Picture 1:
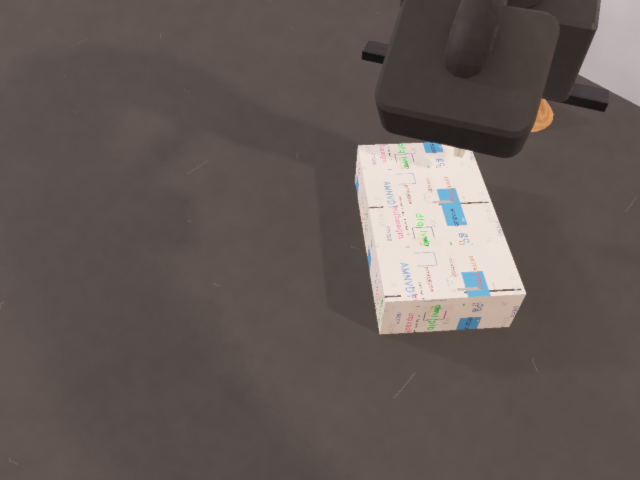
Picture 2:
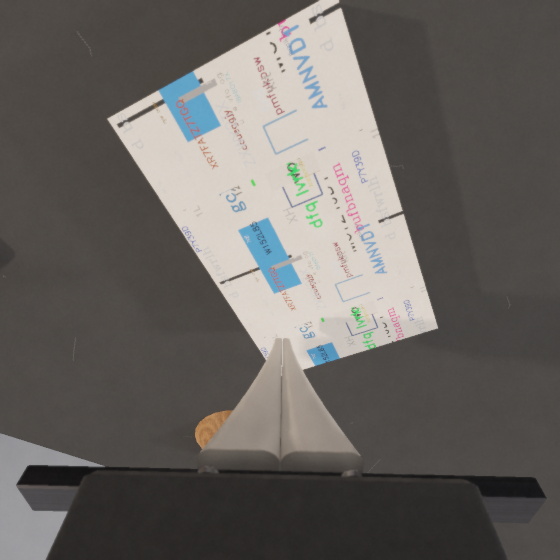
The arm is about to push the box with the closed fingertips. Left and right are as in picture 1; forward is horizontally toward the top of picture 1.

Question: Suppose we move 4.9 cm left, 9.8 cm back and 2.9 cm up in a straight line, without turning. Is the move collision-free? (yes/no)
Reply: yes
